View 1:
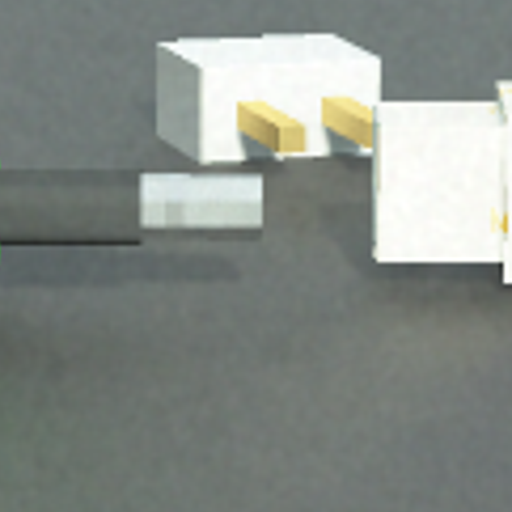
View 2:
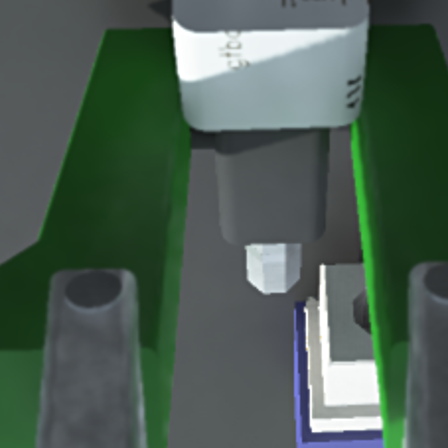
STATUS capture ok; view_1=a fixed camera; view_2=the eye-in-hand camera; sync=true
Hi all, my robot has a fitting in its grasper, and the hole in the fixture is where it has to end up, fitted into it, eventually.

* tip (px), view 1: (262, 207)
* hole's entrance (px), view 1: (374, 180)
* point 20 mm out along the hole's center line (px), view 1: (204, 179)
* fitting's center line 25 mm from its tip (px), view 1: (45, 206)
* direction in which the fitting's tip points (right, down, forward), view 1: [1.00, 0.01, -0.04]
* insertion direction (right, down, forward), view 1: [1.00, 0.01, -0.04]
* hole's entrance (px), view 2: (379, 310)
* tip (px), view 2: (273, 270)
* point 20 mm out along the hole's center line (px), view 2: (388, 242)
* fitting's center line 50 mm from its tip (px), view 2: (270, 48)
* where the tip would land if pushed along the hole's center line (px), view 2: (274, 313)
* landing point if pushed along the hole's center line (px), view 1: (378, 208)
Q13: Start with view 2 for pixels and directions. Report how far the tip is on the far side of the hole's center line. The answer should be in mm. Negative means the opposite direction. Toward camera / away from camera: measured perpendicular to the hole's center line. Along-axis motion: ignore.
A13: -1.6
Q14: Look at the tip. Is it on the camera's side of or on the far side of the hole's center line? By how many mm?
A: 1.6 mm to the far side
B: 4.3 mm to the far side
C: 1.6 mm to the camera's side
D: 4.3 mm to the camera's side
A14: C
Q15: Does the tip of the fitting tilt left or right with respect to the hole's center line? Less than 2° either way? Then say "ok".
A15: ok
